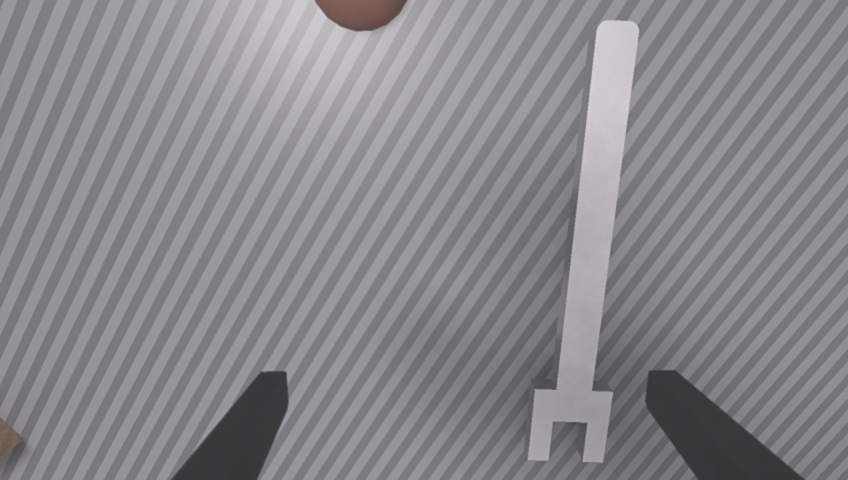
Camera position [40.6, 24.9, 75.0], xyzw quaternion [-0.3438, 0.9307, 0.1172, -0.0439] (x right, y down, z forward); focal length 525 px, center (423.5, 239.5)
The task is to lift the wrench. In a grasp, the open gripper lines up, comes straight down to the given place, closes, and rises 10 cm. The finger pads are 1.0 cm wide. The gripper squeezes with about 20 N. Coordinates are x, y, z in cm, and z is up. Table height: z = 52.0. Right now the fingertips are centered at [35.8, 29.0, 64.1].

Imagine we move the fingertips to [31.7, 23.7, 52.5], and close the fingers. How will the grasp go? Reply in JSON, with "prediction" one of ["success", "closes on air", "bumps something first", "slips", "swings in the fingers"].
{"prediction": "success"}
